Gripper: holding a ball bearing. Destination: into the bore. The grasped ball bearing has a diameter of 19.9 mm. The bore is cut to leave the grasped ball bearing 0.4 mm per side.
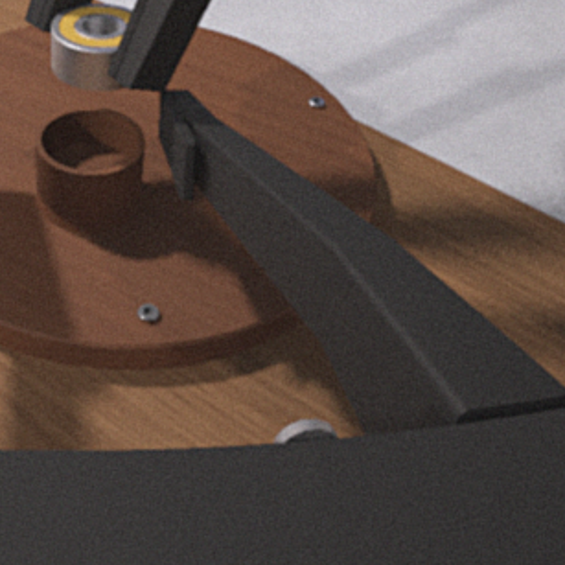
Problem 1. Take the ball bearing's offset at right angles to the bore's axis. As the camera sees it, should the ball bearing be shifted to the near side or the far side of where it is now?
the near side

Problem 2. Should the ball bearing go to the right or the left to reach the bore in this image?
The left

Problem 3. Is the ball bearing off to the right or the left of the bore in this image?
The right

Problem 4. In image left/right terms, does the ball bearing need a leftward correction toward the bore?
Yes
